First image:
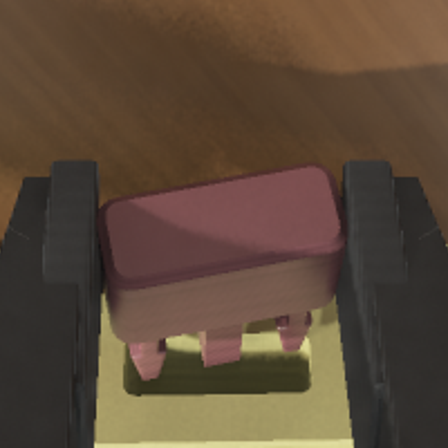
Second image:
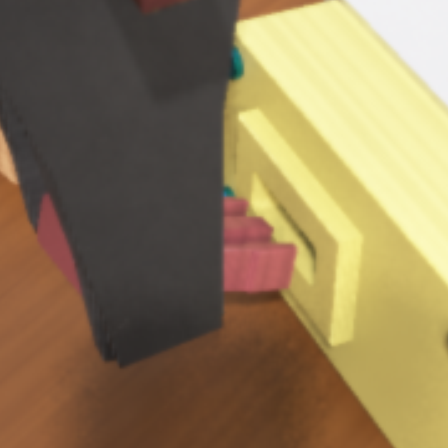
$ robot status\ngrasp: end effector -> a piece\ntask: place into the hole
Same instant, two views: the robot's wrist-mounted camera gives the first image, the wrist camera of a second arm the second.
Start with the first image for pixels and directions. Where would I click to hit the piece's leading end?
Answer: (215, 335)

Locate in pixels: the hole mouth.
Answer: (217, 363)

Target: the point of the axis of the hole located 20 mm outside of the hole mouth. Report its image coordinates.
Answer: (213, 261)

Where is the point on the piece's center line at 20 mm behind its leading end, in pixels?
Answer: (219, 272)

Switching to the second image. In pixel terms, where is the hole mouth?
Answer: (283, 227)

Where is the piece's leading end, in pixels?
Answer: (265, 242)

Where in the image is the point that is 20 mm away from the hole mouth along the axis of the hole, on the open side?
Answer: (168, 261)

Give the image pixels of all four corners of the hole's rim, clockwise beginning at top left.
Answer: (253, 167), (317, 250), (314, 290), (251, 207)

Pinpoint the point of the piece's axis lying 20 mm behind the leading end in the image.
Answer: (152, 245)

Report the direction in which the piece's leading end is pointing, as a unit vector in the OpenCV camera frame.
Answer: [0.84, -0.01, 0.54]

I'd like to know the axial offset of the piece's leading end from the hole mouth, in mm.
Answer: 3

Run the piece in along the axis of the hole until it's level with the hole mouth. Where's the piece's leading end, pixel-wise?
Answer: (282, 237)

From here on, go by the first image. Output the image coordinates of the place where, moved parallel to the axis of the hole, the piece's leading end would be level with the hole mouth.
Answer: (216, 350)

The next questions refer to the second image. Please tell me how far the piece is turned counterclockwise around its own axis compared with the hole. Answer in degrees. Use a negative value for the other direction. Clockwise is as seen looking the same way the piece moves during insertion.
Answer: 11

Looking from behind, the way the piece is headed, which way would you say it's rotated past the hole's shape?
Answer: Counterclockwise.

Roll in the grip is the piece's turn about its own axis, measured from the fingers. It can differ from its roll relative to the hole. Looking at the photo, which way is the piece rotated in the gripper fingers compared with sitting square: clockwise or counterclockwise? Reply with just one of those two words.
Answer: counterclockwise

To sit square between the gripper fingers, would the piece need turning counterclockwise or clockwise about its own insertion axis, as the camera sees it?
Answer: Clockwise

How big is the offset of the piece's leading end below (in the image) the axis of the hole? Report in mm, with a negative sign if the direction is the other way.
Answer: 1

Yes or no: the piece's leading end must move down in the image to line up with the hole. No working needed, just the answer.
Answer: No

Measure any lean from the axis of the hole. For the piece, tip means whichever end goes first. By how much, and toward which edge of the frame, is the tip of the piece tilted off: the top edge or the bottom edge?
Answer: 13° toward the bottom edge

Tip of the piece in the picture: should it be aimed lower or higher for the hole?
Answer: higher

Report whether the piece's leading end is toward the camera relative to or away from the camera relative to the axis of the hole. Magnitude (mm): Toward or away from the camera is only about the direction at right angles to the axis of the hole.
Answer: 1 mm away

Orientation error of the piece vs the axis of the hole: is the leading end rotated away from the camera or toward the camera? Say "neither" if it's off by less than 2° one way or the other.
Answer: Away

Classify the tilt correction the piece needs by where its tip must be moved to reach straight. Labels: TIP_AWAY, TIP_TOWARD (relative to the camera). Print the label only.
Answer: TIP_TOWARD

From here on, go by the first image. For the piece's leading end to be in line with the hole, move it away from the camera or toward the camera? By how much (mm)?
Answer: 2 mm toward

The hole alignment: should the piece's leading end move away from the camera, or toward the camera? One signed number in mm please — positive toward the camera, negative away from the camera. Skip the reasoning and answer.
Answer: 2
